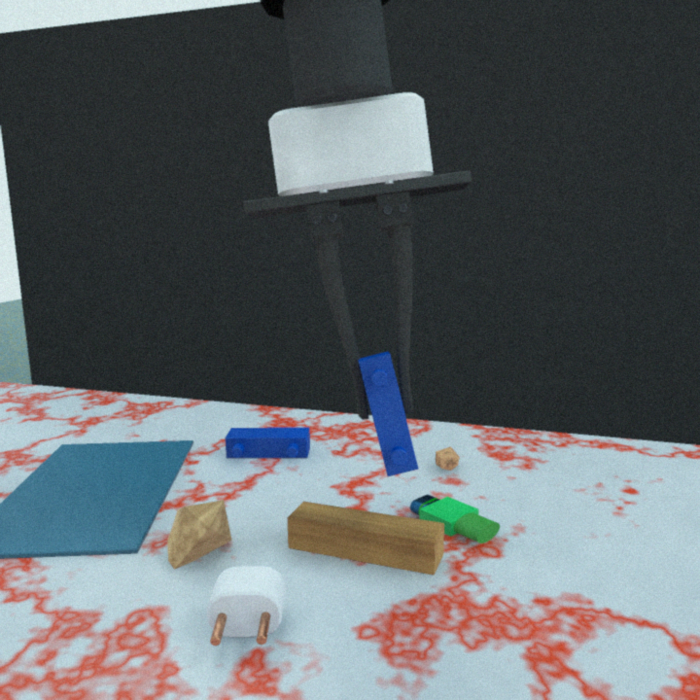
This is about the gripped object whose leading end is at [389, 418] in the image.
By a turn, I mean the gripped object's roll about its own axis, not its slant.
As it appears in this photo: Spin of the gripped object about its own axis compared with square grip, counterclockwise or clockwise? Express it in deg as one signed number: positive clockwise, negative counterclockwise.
-7
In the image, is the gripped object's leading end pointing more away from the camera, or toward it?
toward
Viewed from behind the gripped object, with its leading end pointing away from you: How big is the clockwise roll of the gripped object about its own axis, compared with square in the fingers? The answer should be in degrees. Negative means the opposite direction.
+7
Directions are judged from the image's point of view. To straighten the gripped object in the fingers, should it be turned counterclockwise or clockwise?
clockwise
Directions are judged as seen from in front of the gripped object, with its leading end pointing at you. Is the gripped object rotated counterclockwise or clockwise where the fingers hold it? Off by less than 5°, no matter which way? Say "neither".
counterclockwise
